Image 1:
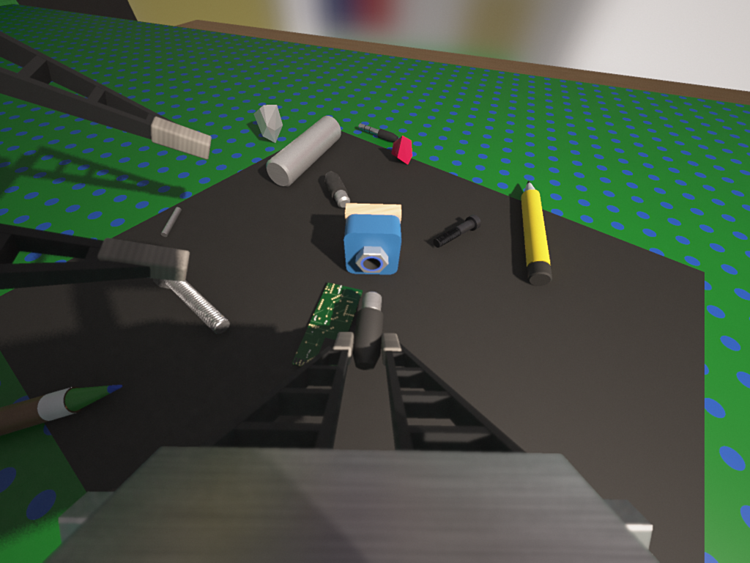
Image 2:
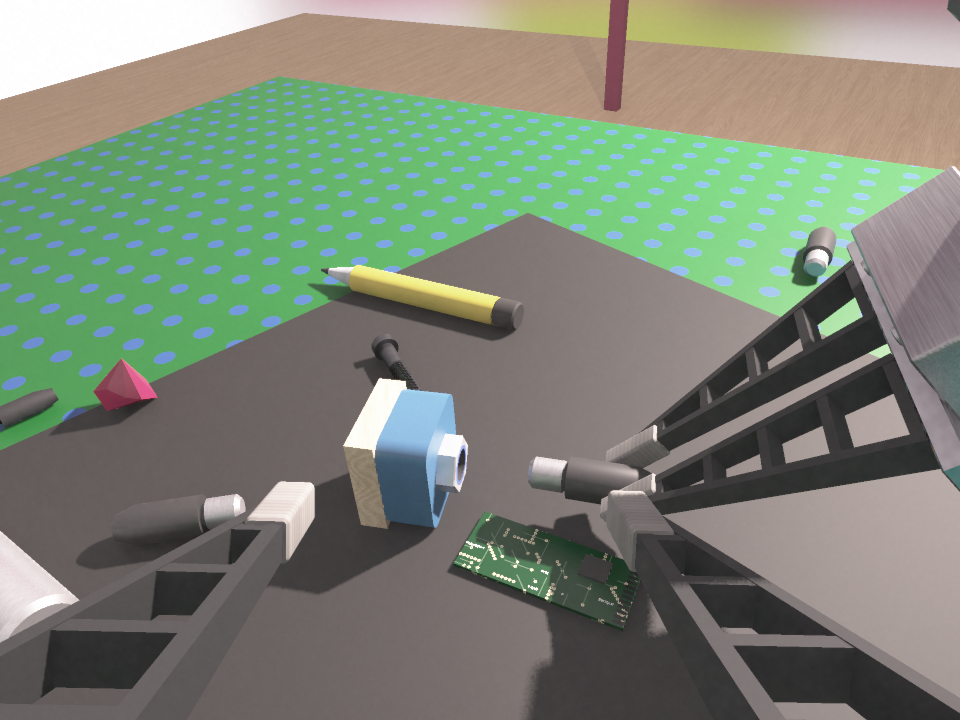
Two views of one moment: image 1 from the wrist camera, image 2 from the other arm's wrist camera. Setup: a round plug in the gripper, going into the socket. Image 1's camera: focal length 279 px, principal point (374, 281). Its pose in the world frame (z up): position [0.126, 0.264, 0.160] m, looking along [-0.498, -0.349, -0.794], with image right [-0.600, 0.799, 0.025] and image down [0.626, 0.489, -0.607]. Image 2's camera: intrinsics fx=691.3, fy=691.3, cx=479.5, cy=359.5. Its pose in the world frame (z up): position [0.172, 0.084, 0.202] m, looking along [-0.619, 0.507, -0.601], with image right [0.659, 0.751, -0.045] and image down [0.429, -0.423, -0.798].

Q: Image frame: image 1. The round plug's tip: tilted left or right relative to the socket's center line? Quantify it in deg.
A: 4.0° right
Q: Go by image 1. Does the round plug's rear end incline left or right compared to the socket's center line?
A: Left
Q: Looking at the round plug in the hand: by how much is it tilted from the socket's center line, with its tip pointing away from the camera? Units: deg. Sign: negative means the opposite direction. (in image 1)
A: 2.2
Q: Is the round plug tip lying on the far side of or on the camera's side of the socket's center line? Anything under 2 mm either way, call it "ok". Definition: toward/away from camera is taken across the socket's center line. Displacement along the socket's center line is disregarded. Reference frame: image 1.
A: ok
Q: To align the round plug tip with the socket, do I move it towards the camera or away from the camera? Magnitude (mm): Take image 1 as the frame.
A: 0.2 mm away
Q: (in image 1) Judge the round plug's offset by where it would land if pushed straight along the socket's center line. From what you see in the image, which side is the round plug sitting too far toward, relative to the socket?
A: The right
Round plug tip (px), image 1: (372, 295)
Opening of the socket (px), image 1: (371, 263)
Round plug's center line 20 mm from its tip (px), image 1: (369, 323)
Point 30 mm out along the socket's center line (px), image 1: (371, 301)
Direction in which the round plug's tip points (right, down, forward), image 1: [0.08, -0.77, 0.64]
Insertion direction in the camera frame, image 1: [0.01, -0.79, 0.61]
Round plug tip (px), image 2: (530, 471)
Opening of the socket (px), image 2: (461, 464)
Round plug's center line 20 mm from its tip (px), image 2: (585, 480)
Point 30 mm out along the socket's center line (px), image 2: (542, 475)
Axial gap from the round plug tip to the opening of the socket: 25.4 mm
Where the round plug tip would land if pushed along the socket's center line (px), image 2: (461, 462)
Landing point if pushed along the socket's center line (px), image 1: (373, 263)
